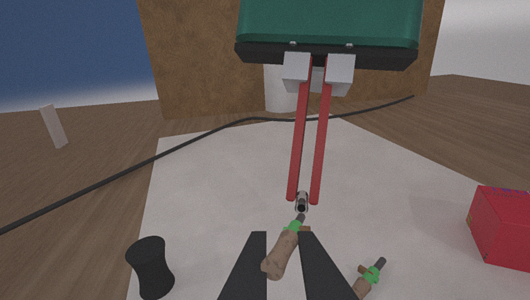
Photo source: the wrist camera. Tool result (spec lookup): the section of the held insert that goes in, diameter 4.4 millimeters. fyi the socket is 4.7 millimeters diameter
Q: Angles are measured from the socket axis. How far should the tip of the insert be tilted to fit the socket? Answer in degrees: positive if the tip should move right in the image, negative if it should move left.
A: -11°
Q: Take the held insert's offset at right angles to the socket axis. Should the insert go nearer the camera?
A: No
